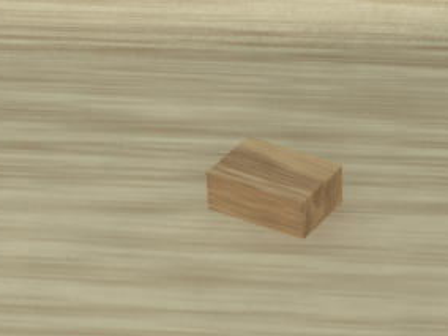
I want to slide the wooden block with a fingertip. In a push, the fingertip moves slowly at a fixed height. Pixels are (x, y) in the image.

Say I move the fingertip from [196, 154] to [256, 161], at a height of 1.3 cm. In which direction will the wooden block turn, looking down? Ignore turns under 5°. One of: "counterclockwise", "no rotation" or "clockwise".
clockwise
